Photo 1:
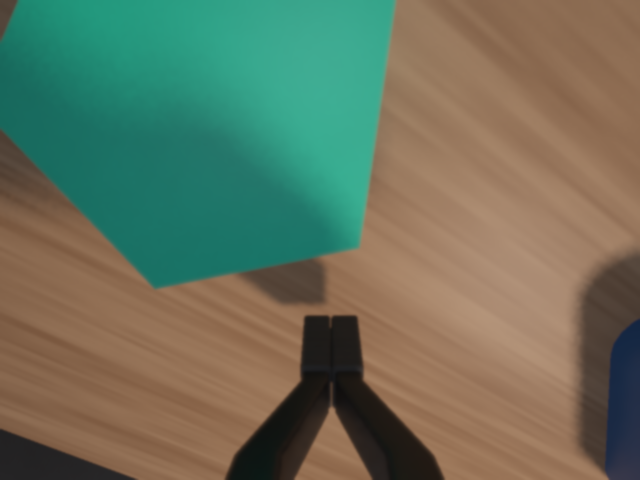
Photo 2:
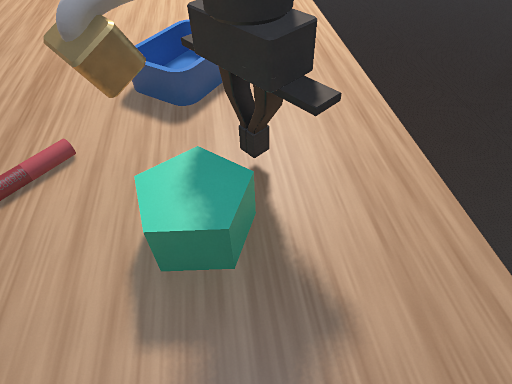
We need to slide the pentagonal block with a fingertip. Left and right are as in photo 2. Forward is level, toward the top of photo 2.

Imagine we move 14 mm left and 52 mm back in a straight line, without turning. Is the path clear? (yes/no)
no
